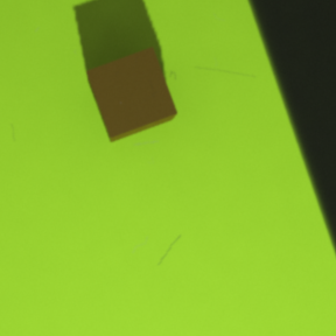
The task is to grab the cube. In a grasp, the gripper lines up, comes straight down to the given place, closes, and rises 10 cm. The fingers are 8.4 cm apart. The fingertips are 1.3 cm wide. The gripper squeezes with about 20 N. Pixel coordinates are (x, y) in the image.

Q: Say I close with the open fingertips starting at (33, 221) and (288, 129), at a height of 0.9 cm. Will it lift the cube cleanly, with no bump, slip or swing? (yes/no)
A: no
